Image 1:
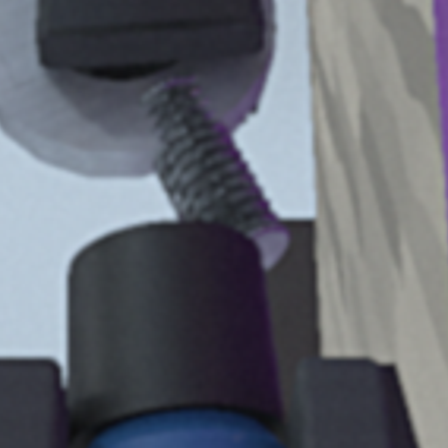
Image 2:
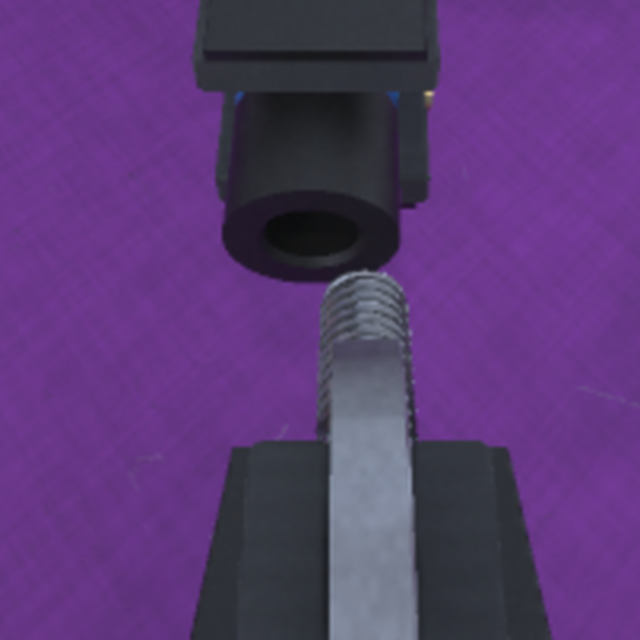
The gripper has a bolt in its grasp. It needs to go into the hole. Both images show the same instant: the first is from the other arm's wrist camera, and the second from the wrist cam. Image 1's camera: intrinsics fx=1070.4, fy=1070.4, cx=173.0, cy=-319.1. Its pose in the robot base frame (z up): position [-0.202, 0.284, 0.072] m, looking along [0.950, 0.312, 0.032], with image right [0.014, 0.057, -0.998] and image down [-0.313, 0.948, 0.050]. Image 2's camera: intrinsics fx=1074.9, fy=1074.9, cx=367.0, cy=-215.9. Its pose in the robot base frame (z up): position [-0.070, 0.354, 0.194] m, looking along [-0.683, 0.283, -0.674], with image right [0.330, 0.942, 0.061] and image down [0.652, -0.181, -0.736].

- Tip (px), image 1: (250, 260)
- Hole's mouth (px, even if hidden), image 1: (165, 267)
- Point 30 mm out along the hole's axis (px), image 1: (147, 10)
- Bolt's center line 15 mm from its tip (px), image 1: (186, 139)
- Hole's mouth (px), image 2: (311, 239)
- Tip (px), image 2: (364, 303)
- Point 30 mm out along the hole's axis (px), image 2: (297, 569)
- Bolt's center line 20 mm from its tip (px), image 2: (367, 462)
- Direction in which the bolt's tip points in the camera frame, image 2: [-0.02, -0.29, 0.96]
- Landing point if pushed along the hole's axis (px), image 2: (364, 281)
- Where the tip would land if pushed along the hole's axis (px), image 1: (254, 285)

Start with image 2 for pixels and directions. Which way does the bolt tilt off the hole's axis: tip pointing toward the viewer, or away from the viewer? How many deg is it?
21.6 degrees away

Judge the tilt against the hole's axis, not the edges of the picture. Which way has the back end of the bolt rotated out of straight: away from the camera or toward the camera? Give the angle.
Toward the camera, 21.6°

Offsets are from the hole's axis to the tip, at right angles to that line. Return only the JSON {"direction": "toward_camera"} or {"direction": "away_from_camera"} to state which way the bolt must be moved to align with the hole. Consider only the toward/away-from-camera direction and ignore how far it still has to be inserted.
{"direction": "toward_camera"}

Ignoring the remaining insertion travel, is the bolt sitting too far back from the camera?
Yes.

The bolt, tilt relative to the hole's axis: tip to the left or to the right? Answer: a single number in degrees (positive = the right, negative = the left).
-0.4

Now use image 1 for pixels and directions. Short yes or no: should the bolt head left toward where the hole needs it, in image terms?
Yes
